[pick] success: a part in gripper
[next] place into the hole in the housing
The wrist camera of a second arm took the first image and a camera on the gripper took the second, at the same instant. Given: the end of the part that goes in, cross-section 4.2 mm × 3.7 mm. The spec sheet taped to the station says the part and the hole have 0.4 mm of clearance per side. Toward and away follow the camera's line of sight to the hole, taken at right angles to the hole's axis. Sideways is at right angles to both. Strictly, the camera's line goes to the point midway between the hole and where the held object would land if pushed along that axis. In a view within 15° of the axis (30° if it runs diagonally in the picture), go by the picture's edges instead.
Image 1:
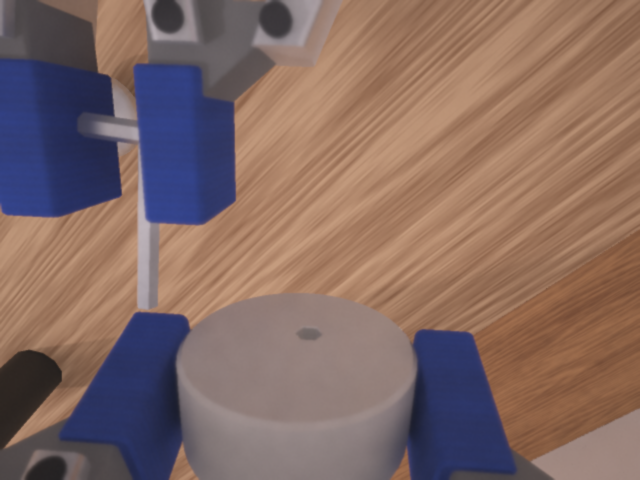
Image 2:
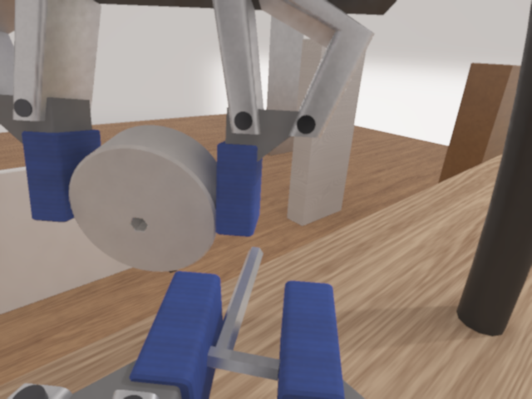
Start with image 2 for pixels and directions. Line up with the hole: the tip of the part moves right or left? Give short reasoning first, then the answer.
Tip at (256,251), hole at (138,224)
Gap along the axis ≈ 0.3 mm
Pushed straight in, it lands at (256,251)
Its miss has a component of 118.3 px right
Scale that way ≈ 3.57 px/mm
Offset = 118.3 / 3.57 = 33.1 mm
Final answer: Left

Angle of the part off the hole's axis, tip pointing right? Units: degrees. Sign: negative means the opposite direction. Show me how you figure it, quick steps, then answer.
Tip at (256,251)
30 mm back along its center line: (225,341)
If it were straight, that would be at (240,343)
The difference has a component of 13.6 px left
At about 4.71 px/mm, that's 13.6 / 4.71 = 2.9 mm
Its rear end leans asin(2.9 / 30) = 6° that way, so its tip points right
Final answer: 6
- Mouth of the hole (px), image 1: (308,332)
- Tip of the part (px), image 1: (147,305)
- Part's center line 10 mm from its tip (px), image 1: (148,260)
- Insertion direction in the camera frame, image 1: [-0.04, 0.95, 0.30]
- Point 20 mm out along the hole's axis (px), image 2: (103,274)
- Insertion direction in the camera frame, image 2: [0.08, -0.50, 0.86]
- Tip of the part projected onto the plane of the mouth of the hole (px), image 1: (147,307)

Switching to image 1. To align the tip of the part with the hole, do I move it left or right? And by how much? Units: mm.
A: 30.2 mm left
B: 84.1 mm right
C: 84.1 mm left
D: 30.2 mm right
D

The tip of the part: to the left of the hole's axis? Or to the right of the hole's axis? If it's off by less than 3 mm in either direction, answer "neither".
Left
